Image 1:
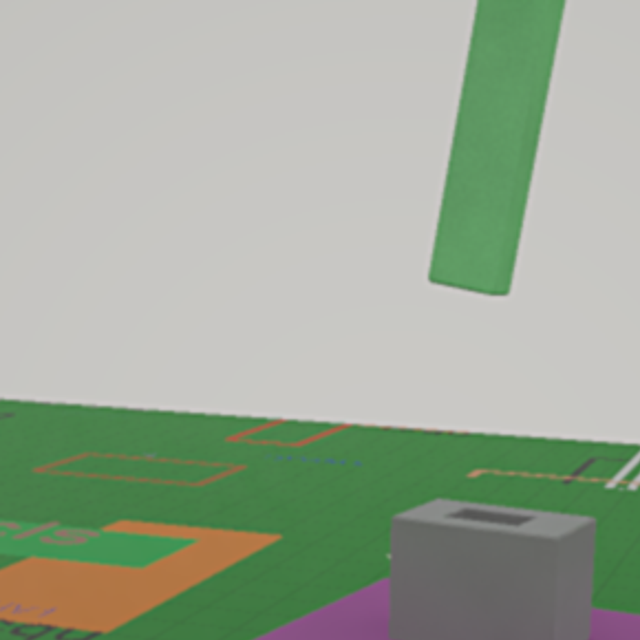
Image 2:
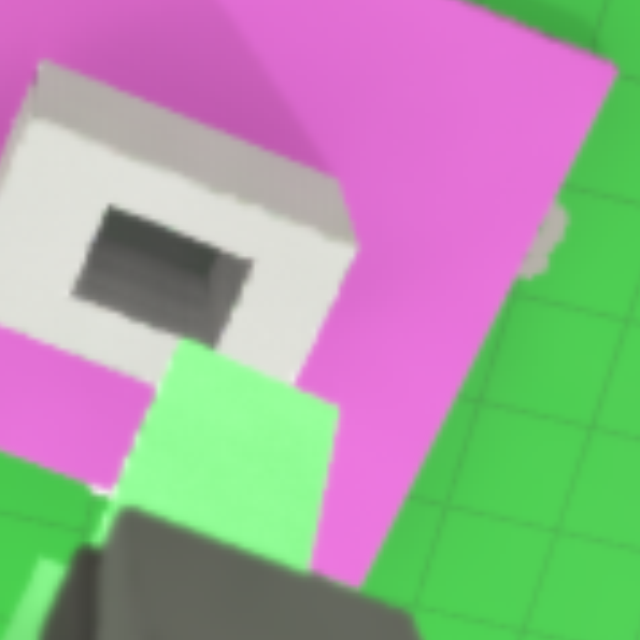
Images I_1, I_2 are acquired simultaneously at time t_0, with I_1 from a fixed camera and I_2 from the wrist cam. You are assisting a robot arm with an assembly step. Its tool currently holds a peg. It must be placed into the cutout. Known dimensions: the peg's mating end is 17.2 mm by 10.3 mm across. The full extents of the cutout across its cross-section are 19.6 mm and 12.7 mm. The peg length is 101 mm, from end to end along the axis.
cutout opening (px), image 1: [490, 516]
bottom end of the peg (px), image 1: [468, 289]
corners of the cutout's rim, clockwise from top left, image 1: [444, 516], [464, 507], [536, 516], [517, 525]
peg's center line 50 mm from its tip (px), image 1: [508, 73]
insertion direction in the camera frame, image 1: [-0.02, 0.98, 0.22]
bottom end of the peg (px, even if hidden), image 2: [240, 413]
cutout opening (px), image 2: [161, 279]
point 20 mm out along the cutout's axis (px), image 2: [163, 333]
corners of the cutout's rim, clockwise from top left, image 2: [108, 204], [254, 263], [213, 352], [69, 295]
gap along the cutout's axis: 55.8 mm
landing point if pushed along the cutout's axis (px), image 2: [221, 247]
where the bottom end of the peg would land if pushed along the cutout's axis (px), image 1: [460, 518]

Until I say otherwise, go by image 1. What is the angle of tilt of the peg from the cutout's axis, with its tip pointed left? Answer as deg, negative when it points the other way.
9

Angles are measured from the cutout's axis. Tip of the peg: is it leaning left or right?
Left.

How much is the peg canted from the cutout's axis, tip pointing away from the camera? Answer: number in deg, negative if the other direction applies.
1

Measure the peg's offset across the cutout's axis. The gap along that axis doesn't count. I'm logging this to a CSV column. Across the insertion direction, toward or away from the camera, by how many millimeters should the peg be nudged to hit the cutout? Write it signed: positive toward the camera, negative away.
-4.1

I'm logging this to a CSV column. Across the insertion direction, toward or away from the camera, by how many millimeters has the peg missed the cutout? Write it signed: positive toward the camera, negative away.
4.1
